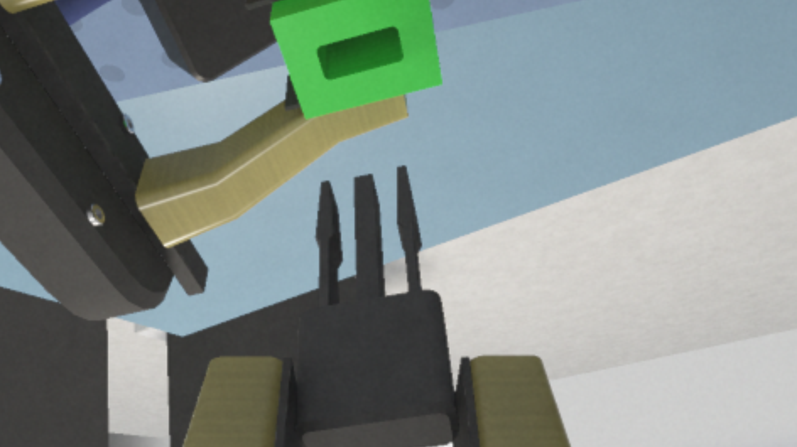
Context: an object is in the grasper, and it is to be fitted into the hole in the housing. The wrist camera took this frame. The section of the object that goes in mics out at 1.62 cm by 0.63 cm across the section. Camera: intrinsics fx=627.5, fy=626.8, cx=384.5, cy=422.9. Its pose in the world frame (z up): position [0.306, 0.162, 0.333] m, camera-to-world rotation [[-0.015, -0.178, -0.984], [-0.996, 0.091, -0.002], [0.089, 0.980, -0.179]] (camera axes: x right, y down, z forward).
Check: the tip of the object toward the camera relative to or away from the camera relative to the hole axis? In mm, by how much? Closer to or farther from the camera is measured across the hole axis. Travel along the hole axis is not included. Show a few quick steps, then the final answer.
Tip at x=366, y=189, hole at x=360, y=54
Gap along the axis ≈ 39.0 mm
Pushed straight in, it lands at x=364, y=72
Its miss has a component of 18.4 px away from the camera
Scale that way ≈ 5.11 px/mm
Offset = 18.4 / 5.11 = 3.6 mm
Answer: Away, 3.6 mm
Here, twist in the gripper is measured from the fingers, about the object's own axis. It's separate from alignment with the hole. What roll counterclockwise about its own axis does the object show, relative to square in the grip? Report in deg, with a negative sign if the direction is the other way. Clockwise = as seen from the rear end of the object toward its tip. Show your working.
Across its tip, its midline runs from x=325, y=197 to x=409, y=181
Square in the fingers, that would run from x=323, y=190 to x=409, y=188
So it's rolled about 11° counterclockwise
Answer: 11
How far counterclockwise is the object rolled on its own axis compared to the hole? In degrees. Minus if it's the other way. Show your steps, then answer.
Across its tip, its midline runs from x=325, y=197 to x=409, y=181
Matched to the hole, that would run from x=325, y=199 to x=408, y=179
So it's rolled about 3° clockwise
Answer: -3
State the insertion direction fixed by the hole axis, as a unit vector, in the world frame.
[-0.40, -0.05, -0.91]
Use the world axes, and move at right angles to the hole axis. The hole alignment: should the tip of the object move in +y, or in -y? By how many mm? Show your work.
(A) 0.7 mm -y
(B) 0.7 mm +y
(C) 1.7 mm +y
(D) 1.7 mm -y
Move right ≈ -0.9 mm, along [-0.04, -1.00, 0.07]
Move away from the camera ≈ -3.6 mm, along [-0.91, 0.06, 0.40]
y: -0.9 × -1.0 + -3.6 × 0.06 = 0.7 mm
Answer: B
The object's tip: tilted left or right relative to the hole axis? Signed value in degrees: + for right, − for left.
-1
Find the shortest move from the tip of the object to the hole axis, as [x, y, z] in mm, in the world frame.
[3.3, 0.6, -1.5]
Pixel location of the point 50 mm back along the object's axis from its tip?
x=378, y=434
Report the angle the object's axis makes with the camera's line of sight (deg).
35°
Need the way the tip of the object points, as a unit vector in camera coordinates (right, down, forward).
[-0.04, -0.82, 0.56]
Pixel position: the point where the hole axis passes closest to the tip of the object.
x=361, y=170
